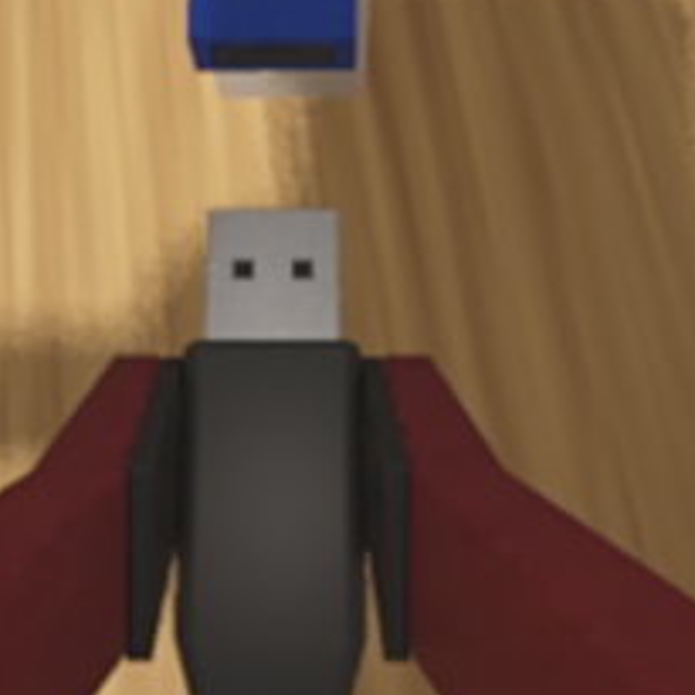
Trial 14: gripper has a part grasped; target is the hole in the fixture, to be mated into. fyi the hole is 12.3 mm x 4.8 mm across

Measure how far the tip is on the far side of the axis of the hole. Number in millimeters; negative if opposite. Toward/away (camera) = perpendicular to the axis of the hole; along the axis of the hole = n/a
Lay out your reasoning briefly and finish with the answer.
Tip at (273, 214), hole at (273, 55)
Gap along the axis ≈ 14.7 mm
Pushed straight in, it lands at (273, 67)
Its miss has a component of 11.9 px farther from the camera
Scale that way ≈ 3.86 px/mm
Offset = 11.9 / 3.86 = 3.1 mm
Answer: 3.1
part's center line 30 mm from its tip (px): (271, 574)
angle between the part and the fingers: 65°
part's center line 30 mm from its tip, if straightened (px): (271, 574)
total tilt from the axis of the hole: 0°
